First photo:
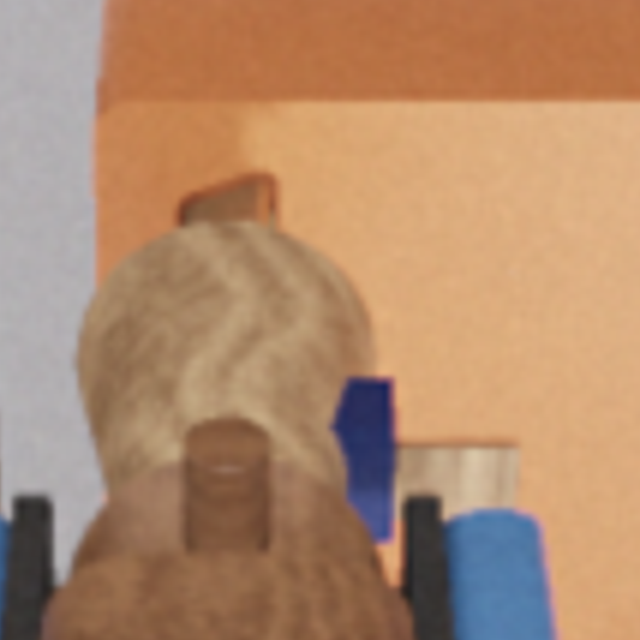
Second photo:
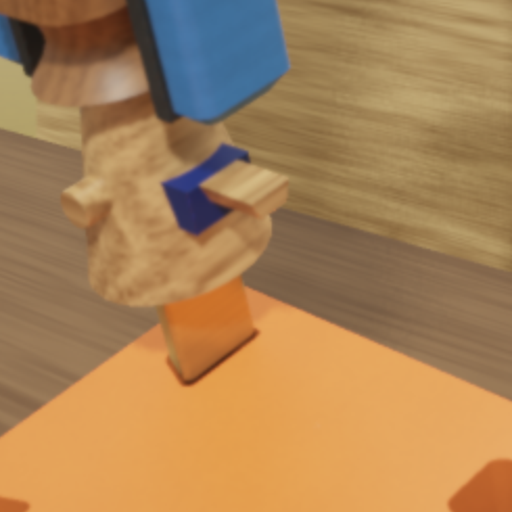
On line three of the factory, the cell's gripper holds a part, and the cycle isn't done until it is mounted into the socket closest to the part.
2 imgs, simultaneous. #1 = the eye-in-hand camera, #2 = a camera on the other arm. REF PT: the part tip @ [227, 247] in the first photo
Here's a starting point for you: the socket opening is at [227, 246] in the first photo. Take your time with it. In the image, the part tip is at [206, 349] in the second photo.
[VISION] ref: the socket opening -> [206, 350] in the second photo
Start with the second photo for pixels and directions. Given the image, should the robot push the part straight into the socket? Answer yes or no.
Yes. It's lined up and straight, so guide it straight in.
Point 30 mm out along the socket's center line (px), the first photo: [227, 501]
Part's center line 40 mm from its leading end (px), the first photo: [227, 604]
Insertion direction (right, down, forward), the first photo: [0.00, -0.58, 0.82]
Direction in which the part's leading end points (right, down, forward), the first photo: [0.00, -0.58, 0.82]
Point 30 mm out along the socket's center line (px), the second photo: [150, 137]
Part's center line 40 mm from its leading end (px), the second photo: [129, 56]
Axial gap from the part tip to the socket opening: 0 mm
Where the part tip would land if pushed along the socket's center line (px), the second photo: [206, 350]
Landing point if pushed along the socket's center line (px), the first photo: [227, 246]
